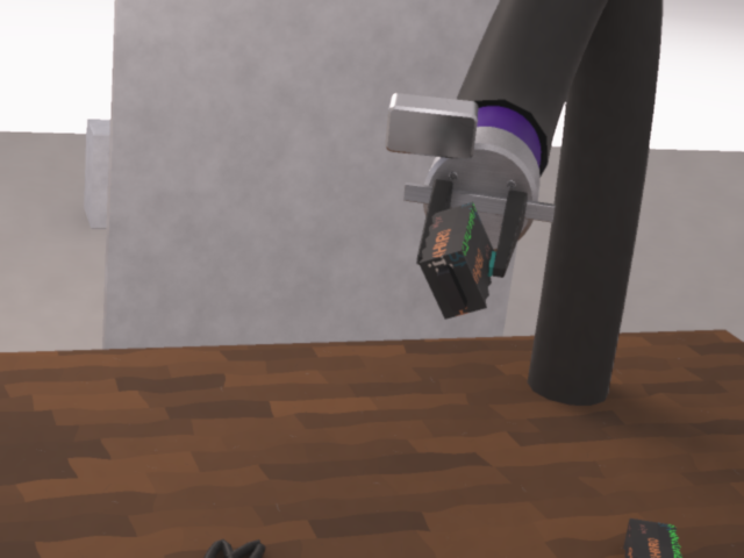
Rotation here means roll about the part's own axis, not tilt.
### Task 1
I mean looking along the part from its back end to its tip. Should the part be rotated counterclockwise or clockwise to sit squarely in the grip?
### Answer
counterclockwise
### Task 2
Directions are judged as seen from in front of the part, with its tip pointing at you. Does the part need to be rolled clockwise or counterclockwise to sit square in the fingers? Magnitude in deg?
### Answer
clockwise, 28°
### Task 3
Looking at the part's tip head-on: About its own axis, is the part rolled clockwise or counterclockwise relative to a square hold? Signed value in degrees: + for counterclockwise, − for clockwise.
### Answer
+28
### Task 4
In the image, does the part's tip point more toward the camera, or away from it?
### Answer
toward
